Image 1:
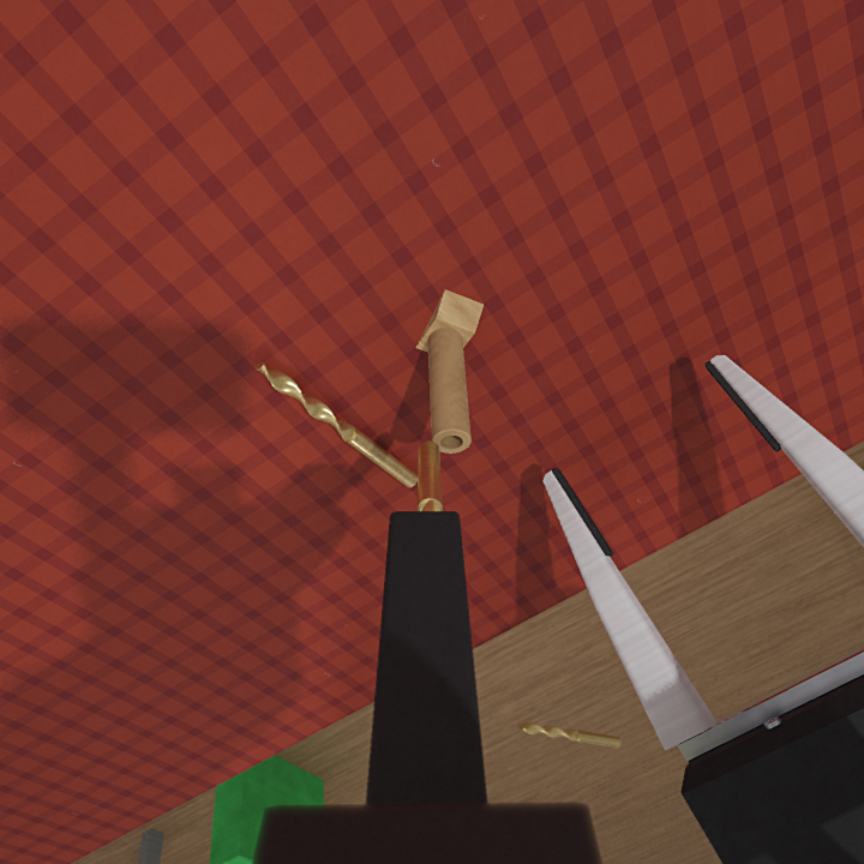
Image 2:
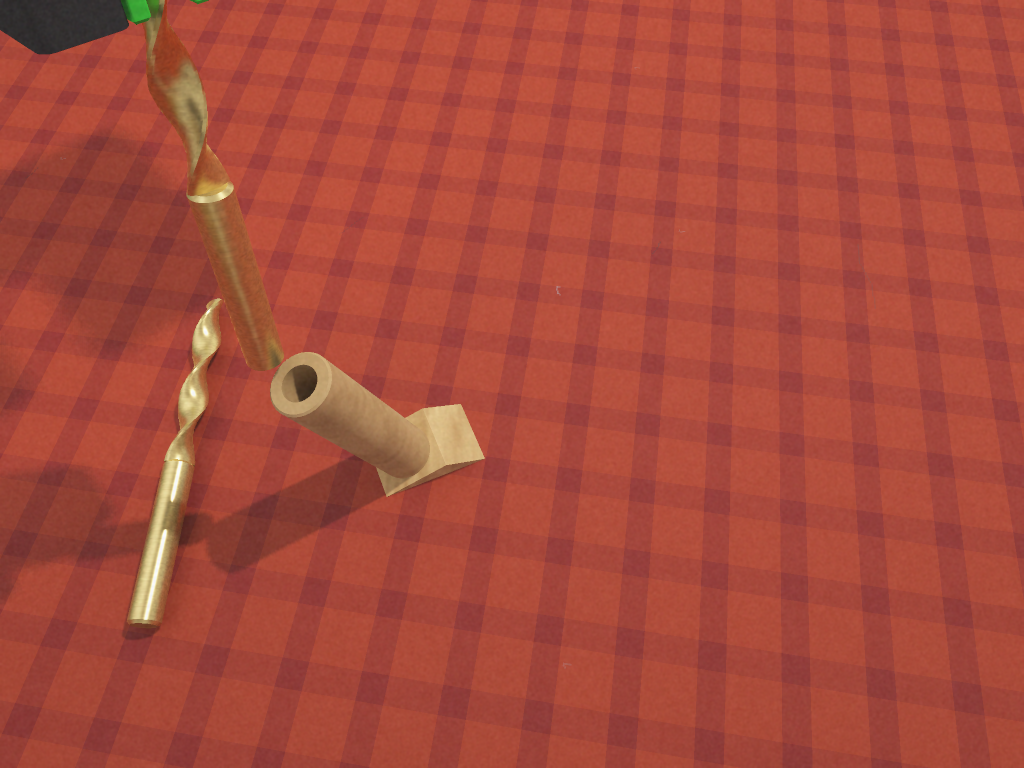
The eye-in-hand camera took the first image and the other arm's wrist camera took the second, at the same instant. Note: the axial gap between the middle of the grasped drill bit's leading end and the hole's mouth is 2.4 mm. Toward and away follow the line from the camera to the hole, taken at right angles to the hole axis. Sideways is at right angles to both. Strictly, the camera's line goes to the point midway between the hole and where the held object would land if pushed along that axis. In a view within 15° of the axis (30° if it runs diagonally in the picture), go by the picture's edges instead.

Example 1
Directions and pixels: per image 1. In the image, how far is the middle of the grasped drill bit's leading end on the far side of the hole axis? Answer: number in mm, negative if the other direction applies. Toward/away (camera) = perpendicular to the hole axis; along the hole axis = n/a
0.0
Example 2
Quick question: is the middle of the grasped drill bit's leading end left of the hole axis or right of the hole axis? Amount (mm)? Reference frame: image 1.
Left, 7.1 mm
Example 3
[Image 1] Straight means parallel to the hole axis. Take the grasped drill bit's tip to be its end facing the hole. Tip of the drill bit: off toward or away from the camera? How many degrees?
Away, 27°
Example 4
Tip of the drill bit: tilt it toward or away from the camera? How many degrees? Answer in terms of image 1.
Toward, 27°
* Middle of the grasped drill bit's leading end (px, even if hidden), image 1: [428, 449]
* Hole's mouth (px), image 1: [451, 442]
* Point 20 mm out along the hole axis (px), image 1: [455, 497]
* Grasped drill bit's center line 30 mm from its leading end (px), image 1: [430, 500]
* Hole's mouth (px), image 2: [299, 383]
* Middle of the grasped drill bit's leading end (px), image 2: [266, 360]
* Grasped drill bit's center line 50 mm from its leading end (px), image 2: [176, 87]
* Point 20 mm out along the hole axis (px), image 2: [229, 337]
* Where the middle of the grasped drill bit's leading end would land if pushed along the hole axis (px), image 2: [273, 365]
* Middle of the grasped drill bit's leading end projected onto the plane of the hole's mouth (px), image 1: [428, 443]
